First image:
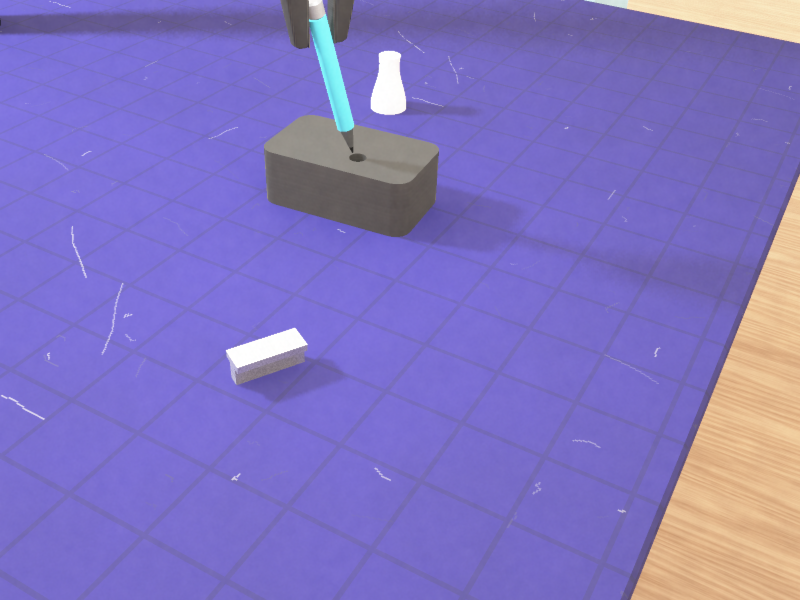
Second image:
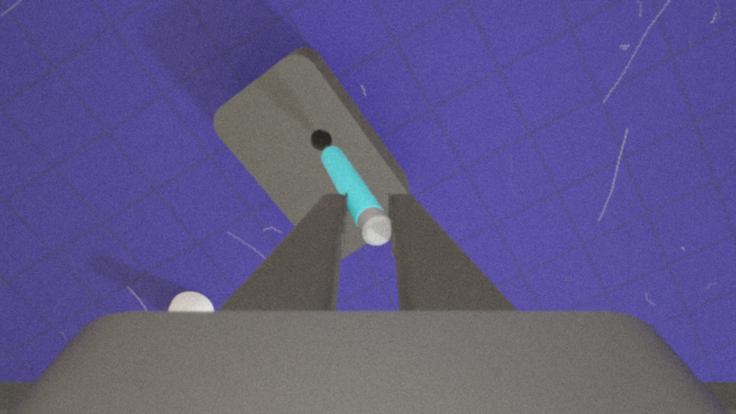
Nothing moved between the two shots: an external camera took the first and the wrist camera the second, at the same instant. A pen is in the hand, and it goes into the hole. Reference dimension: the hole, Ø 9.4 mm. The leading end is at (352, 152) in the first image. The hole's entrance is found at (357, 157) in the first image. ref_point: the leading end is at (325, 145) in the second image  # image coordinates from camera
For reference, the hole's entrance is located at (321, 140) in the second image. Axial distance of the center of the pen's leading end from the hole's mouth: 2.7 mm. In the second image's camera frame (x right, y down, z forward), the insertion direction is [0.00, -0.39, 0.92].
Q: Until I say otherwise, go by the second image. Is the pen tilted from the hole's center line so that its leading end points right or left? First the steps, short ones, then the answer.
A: Leading end at (325, 145)
50 mm back along its center line: (350, 186)
If it were straight, that would be at (313, 187)
The difference has a component of 34.8 px right
At about 2.99 px/mm, that's 34.8 / 2.99 = 11.6 mm
Its tail end leans asin(11.6 / 50) = 13° that way, so its leading end points left
Answer: left
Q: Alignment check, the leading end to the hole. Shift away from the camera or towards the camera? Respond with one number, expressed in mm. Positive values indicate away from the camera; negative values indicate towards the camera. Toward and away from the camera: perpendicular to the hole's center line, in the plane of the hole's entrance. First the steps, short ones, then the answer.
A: The second image: leading end at (325, 145), hole at (321, 140)
The first image: leading end at (352, 152), hole at (357, 157)
Let g be the gap along the axis, d the offset away from the second image's camera, and s the offset to the right in the second image
s ≈ 2.6 mm
In the second image it looks 1.8 mm out along the axis: 0.28 g + 0.96 d - 0.02 s = 1.8
In the first image it looks 2.7 mm out along the axis: 0.88 g + 0.46 d - 0.08 s = 2.7
Solving: g = 2.7 mm, d = 1.1 mm
Answer: -1.1
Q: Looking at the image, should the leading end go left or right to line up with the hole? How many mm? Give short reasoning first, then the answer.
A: Leading end at (325, 145), hole at (321, 140)
Gap along the axis ≈ 2.7 mm
Pushed straight in, it lands at (326, 144)
Its miss has a component of 6.0 px right
Scale that way ≈ 2.34 px/mm
Offset = 6.0 / 2.34 = 2.6 mm
Answer: 2.6 mm left
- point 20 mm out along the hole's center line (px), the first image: (357, 123)
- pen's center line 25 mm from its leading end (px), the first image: (342, 112)
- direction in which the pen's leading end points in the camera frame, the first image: [0.18, 0.71, 0.69]
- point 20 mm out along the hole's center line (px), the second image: (316, 153)
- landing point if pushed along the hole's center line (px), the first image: (352, 156)
